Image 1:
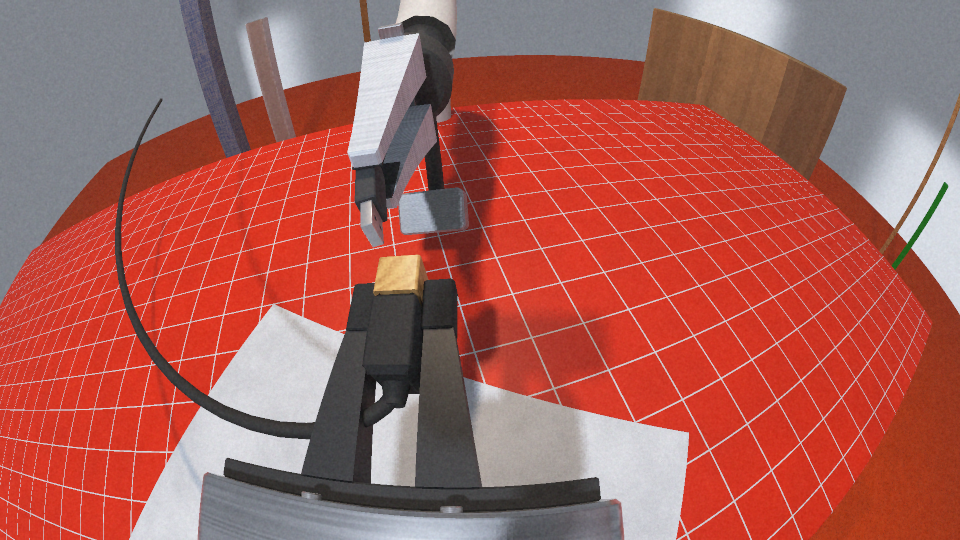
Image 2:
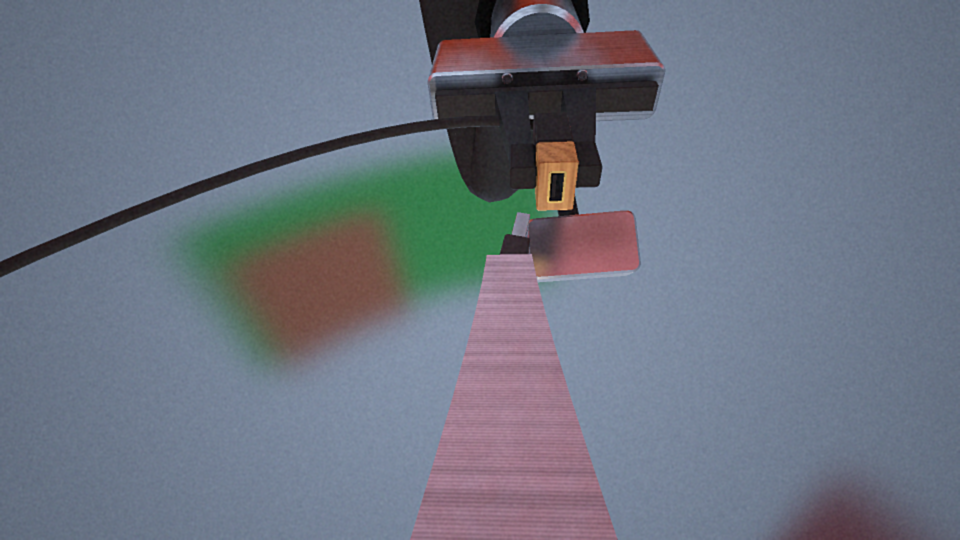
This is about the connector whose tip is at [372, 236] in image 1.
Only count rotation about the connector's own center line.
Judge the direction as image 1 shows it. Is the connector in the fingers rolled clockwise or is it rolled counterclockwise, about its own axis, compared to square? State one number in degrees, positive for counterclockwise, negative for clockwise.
4
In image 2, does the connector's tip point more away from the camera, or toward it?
Away
